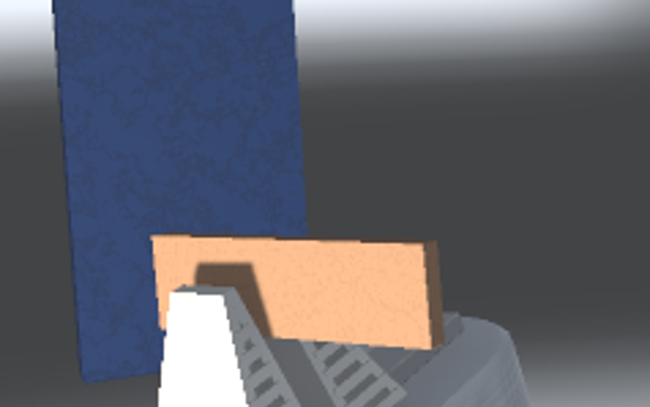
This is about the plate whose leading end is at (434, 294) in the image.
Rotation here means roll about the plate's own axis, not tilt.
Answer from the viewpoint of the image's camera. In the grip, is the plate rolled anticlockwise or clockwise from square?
clockwise
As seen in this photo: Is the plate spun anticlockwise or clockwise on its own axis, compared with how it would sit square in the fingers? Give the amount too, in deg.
17 deg clockwise
